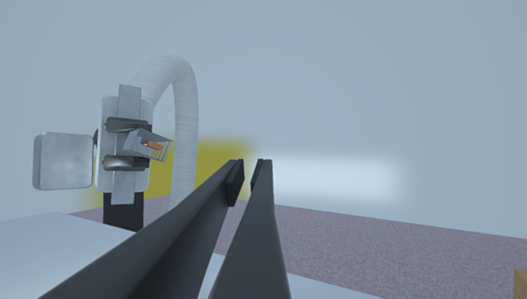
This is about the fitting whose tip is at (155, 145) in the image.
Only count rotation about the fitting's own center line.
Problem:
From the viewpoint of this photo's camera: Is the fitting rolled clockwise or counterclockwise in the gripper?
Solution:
clockwise
